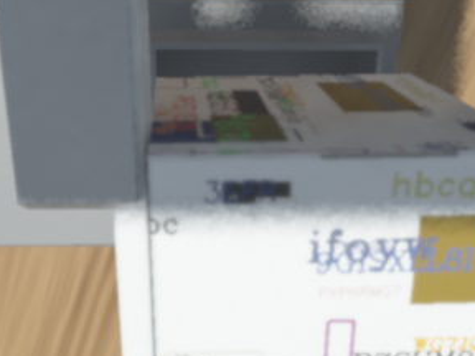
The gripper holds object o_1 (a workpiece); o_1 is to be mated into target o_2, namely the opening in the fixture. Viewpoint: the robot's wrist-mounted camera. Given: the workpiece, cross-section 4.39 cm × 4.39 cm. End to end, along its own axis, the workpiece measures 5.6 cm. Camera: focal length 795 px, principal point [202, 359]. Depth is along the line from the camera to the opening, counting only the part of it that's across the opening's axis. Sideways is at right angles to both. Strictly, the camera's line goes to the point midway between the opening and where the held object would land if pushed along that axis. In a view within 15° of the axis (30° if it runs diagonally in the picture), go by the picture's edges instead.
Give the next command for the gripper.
It's lined up and straight, so guide it straight in.
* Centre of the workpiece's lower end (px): [280, 200]
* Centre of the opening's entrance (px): [262, 161]
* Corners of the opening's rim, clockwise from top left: [155, 49], [378, 50], [356, 259], [159, 260]
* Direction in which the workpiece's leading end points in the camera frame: [-0.04, -0.47, 0.88]
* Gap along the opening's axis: 0.0307 m
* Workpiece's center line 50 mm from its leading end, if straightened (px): [327, 314]
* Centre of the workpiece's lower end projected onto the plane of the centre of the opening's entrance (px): [262, 159]
